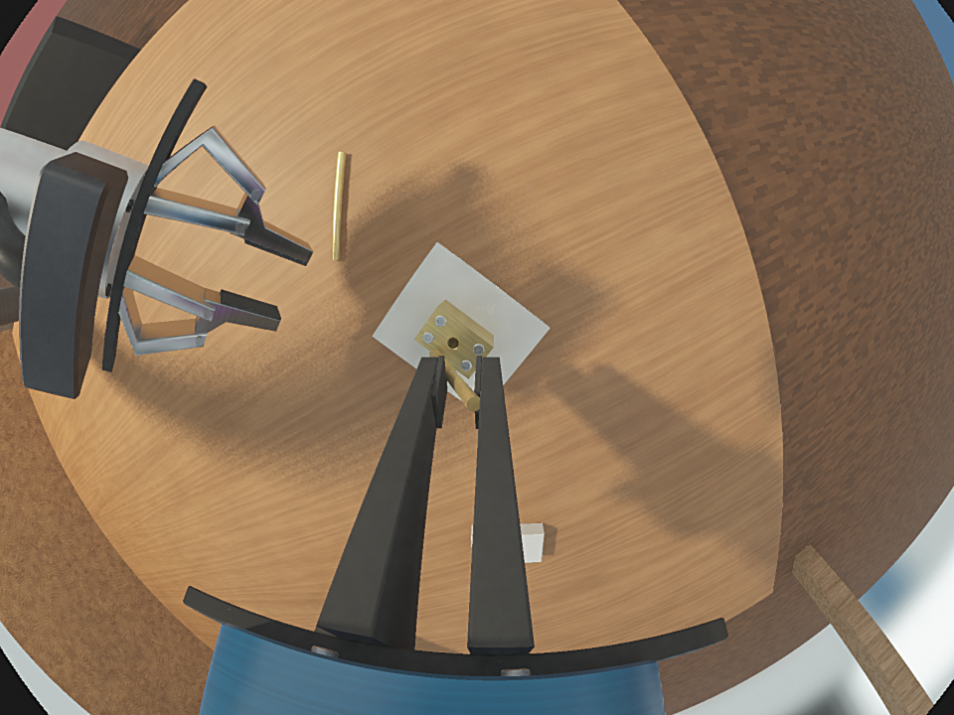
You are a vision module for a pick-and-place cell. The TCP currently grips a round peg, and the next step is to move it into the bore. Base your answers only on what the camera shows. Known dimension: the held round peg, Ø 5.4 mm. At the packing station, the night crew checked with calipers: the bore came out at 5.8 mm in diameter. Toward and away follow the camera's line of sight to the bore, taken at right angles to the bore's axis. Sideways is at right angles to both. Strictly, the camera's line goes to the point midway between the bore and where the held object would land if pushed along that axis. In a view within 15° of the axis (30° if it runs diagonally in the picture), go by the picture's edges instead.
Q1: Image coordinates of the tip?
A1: (434, 354)
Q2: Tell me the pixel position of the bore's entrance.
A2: (452, 343)
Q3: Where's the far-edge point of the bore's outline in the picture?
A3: (450, 348)
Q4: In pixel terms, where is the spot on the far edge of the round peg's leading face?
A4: (432, 359)
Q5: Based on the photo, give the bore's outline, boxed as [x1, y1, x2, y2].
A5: [447, 337, 458, 349]
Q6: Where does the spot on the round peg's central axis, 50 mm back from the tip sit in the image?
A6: (460, 387)
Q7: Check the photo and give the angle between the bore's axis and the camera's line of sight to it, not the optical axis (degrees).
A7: 15 deg
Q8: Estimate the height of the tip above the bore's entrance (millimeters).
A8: 2.4 mm
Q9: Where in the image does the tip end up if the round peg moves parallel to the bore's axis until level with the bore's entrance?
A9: (435, 353)
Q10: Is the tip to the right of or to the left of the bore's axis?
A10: left
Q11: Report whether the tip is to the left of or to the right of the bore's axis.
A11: left
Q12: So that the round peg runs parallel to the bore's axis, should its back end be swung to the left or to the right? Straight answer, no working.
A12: left
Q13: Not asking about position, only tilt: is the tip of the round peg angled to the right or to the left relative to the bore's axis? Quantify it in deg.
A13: left, 18 deg
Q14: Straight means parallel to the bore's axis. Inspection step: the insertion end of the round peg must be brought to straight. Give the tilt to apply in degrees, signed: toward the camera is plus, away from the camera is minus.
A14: 11°
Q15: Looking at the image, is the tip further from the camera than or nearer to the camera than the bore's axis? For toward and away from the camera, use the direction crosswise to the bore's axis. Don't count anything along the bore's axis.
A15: further
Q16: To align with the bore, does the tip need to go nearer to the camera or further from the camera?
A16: nearer
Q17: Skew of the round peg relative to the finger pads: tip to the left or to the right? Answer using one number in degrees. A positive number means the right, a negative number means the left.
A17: -20
